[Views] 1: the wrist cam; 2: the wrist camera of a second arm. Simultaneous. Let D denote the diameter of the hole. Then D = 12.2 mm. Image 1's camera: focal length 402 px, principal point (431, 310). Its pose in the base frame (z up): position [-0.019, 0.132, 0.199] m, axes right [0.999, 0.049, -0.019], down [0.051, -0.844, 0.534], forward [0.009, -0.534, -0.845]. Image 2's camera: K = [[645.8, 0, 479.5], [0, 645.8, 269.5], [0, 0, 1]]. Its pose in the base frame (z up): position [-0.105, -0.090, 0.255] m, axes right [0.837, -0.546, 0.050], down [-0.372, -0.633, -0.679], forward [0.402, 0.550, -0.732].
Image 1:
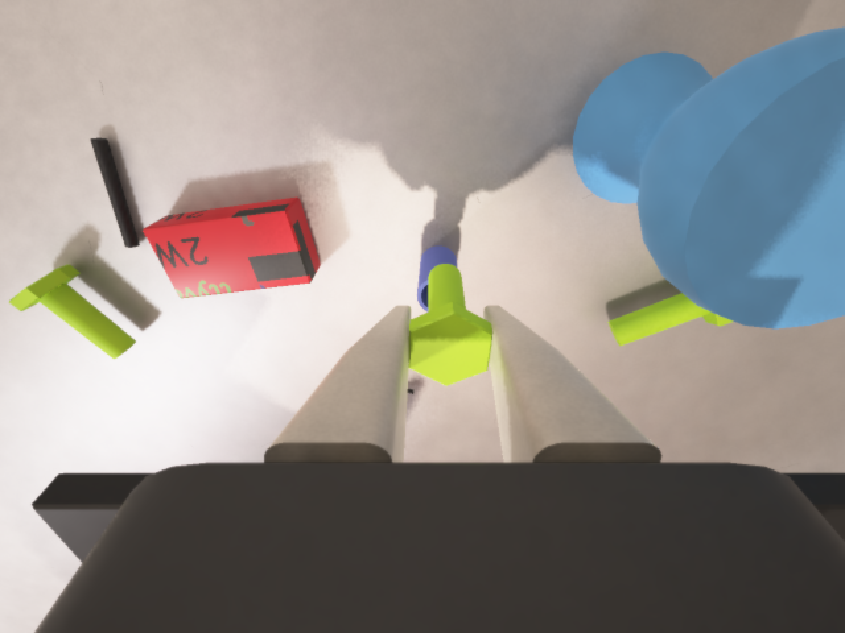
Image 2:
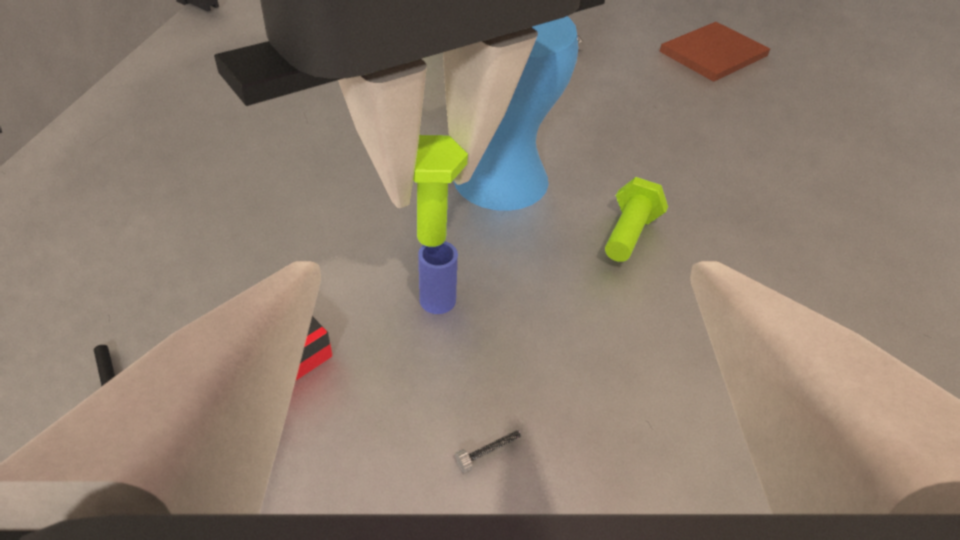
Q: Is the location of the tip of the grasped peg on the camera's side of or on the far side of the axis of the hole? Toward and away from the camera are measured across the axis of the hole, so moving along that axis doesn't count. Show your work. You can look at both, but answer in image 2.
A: Image 2: tip at (431, 236), hole at (438, 254)
Image 1: tip at (445, 278), hole at (438, 296)
Let g be the gap along the axis, d the offset away from image 2's camera, and s the offset to the right in image 2
s ≈ -2.5 mm
In image 2 it looks 6.9 mm out along the axis: 0.7 g + 0.72 d + 0.01 s = 6.9
In image 1 it looks -6.1 mm out along the axis: 0.5 g - 0.72 d + 0.47 s = -6.1
Solving: g = 1.7 mm, d = 8.0 mm
=> far side
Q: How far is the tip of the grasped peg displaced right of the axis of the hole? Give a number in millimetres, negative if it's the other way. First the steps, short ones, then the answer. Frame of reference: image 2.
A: Tip at (431, 236), hole at (438, 254)
Gap along the axis ≈ 1.6 mm
Pushed straight in, it lands at (431, 239)
Its miss has a component of 6.3 px left
Scale that way ≈ 2.57 px/mm
Offset = 6.3 / 2.57 = 2.5 mm
=> -2.5
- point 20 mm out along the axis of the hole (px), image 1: (437, 328)
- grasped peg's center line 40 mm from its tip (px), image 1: (449, 350)
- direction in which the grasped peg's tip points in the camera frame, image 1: [0.00, -0.53, 0.85]
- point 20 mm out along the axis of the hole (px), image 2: (438, 215)
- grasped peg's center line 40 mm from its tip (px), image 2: (433, 153)
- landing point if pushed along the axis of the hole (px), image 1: (445, 276)
